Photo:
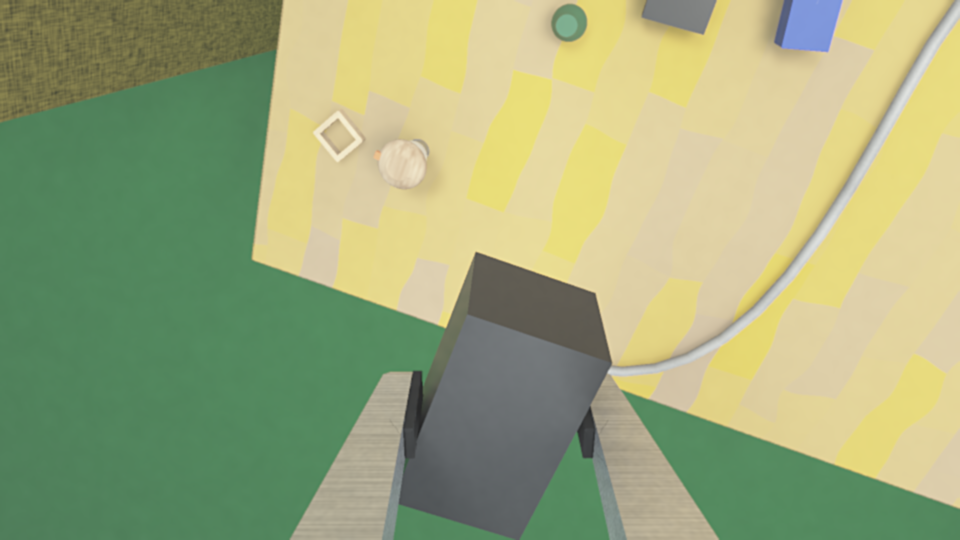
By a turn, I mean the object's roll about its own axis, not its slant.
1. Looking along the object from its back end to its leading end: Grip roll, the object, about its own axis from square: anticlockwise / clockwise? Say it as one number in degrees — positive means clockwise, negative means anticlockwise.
20
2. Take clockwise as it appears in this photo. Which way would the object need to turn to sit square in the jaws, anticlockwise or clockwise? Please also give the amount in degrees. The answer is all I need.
20 degrees anticlockwise
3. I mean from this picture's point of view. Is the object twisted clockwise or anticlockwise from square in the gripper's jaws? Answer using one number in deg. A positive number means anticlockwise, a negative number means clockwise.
-20
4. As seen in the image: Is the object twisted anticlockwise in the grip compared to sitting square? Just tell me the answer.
No
